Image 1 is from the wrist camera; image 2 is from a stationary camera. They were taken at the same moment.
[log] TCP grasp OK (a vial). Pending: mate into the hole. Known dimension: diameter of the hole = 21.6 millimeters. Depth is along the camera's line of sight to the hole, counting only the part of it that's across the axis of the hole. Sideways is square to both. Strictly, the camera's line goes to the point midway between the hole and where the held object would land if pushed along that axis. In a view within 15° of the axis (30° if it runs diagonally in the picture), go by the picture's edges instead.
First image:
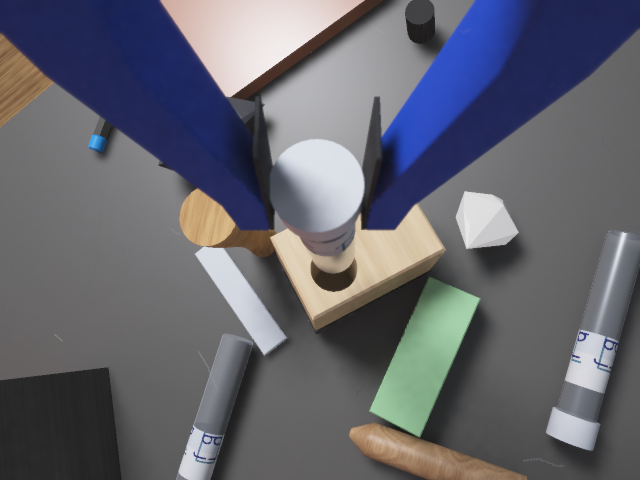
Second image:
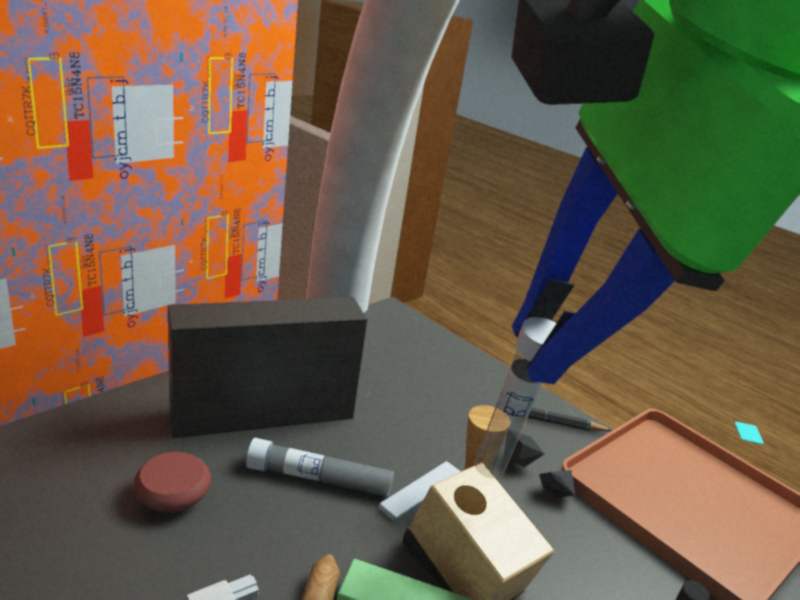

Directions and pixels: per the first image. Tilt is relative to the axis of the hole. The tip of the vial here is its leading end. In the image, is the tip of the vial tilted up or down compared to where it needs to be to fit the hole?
up

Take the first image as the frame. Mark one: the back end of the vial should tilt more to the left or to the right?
right
